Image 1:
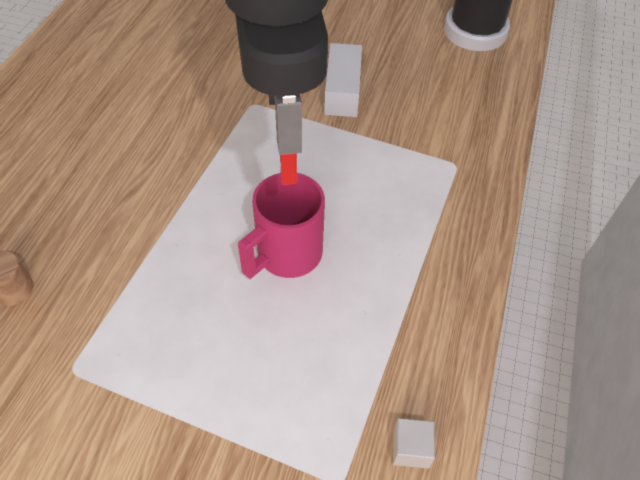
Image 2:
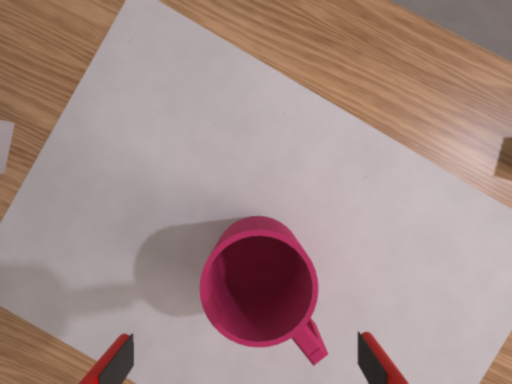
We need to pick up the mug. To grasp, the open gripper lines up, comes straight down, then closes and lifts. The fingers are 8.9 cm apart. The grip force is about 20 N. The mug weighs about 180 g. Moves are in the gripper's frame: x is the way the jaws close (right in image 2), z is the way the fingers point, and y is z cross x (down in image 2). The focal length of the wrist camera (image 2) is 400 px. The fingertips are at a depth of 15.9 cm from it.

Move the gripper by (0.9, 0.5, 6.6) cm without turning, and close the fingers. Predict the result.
The fingers miss it, and close on air.
